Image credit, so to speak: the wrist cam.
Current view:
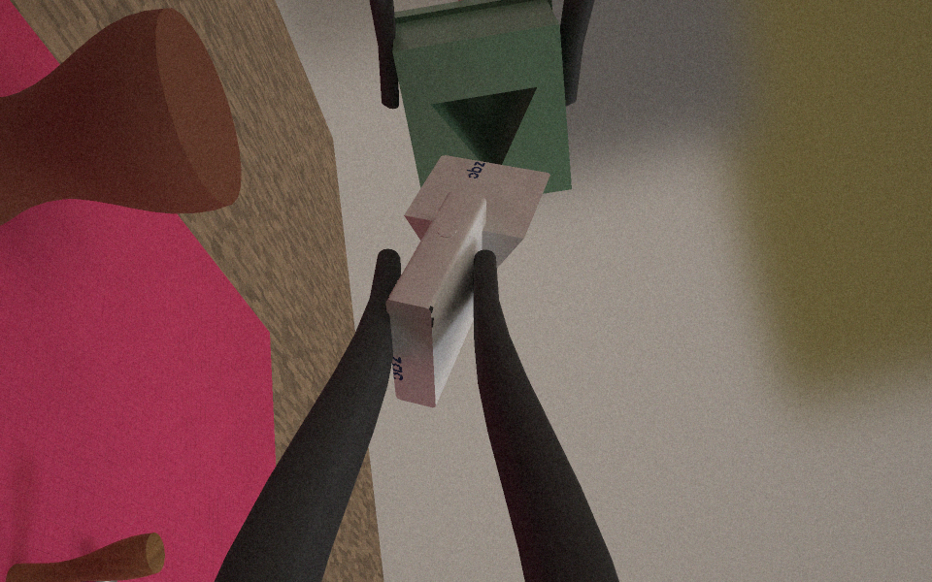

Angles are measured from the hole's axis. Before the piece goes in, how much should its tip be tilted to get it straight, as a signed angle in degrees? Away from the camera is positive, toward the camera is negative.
+3.8°
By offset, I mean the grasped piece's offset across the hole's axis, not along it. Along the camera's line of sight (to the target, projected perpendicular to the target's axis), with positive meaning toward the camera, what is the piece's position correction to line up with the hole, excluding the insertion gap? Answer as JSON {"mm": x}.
{"mm": 8}
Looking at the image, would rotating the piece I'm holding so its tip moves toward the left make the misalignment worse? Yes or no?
No
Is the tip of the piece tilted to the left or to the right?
The tip is tilted to the right.
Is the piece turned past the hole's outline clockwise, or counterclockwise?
clockwise
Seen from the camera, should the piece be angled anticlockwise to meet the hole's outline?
Yes
